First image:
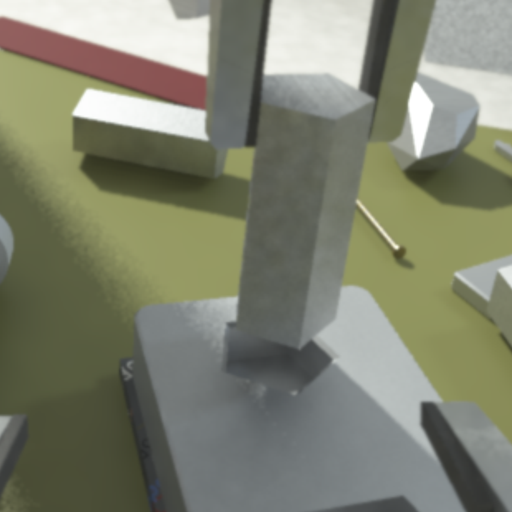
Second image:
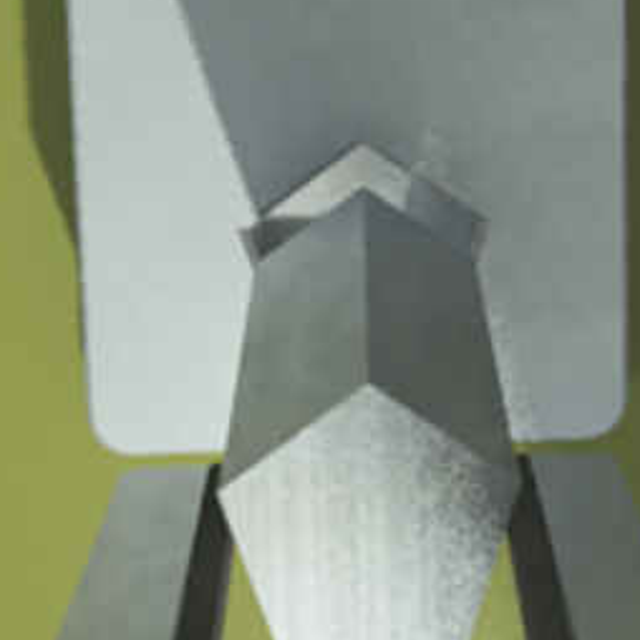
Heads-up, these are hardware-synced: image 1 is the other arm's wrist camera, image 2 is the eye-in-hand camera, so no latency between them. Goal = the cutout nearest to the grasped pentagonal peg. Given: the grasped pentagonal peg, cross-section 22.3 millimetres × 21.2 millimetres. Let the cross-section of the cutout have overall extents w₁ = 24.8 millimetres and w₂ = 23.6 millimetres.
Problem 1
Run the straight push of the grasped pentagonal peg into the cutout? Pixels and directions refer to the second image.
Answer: Yes. It's lined up and straight, so guide it straight in.

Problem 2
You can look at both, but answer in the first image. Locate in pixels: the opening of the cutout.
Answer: (275, 350)

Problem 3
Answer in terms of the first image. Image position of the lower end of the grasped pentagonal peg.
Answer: (281, 313)

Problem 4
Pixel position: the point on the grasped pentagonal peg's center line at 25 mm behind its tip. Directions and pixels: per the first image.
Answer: (295, 213)

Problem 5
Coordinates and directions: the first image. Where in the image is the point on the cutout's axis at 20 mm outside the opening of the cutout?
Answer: (286, 275)

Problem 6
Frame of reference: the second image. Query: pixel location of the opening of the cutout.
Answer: (365, 264)

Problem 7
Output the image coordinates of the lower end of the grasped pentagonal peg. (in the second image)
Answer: (365, 296)

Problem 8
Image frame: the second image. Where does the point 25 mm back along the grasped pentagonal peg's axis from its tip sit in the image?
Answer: (367, 394)

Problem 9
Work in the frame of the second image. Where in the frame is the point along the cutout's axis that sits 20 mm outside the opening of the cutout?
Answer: (366, 332)

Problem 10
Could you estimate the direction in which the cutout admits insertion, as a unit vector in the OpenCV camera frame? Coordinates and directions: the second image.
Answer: [-0.04, -0.17, 0.98]

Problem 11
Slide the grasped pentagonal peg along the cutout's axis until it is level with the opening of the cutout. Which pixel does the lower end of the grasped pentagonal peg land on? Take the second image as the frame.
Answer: (365, 264)

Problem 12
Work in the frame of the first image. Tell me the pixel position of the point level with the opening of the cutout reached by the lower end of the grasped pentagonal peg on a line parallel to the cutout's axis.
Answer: (275, 350)
